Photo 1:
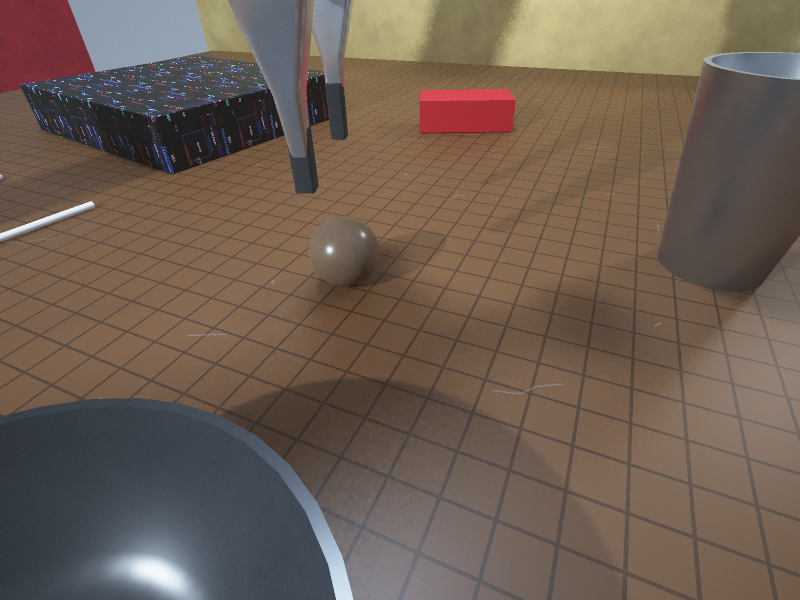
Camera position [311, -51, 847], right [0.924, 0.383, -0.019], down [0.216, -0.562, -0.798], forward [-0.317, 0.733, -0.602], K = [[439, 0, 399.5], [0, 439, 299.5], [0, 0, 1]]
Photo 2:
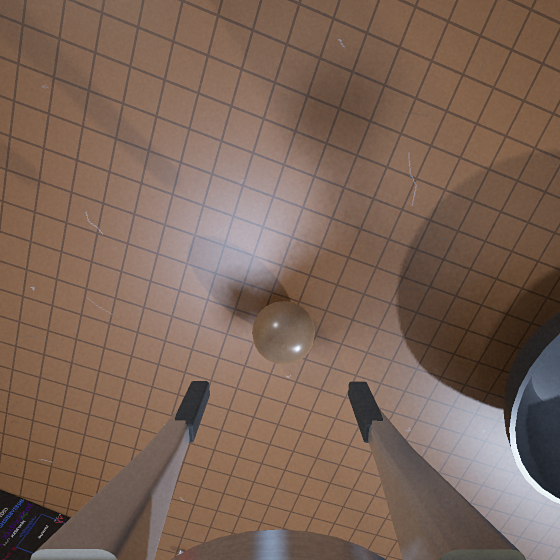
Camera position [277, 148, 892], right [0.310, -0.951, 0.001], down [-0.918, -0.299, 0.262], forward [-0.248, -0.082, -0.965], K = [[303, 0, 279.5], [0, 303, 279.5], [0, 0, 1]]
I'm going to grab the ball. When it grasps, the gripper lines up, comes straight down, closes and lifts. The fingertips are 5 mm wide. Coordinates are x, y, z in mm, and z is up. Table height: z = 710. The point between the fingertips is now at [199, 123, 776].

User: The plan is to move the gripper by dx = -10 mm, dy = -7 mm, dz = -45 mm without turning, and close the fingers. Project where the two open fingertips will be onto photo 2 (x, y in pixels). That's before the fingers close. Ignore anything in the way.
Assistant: [234, 359] and [337, 359]

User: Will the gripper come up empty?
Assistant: Yes
